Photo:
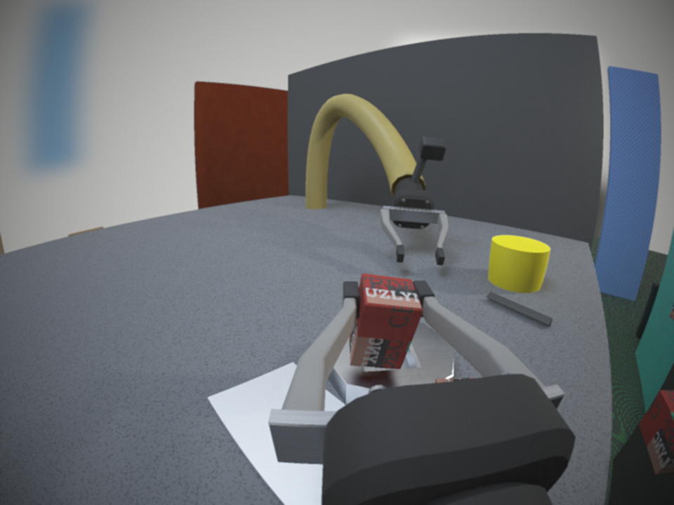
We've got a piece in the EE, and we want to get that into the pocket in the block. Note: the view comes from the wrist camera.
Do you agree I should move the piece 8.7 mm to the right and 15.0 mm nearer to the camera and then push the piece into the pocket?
Not yet. That move goes the wrong way. Swing the piece's top 10° to the left and 8° further from the camera, pivoting on its tip. Roll it 2° anticlockwise, as seen from its top. Move the piece 8.7 mm to the right and 15.0 mm further from the camera. Then slide it straight in.
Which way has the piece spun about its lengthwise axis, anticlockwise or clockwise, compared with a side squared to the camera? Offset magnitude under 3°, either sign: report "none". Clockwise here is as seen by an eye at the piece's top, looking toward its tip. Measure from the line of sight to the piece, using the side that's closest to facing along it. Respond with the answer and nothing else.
anticlockwise
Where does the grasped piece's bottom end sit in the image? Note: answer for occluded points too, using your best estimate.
(373, 350)
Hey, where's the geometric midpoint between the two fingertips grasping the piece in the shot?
(384, 291)
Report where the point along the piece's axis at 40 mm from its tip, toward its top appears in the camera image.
(389, 297)
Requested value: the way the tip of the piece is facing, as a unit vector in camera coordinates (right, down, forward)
[-0.14, 0.88, 0.44]
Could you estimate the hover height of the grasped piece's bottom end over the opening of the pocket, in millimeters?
11.0 mm
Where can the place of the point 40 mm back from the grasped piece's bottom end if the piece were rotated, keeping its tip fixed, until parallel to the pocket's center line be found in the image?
(377, 290)
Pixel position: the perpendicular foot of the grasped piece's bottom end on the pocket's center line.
(388, 338)
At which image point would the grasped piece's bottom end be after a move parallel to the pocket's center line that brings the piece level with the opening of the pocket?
(372, 365)
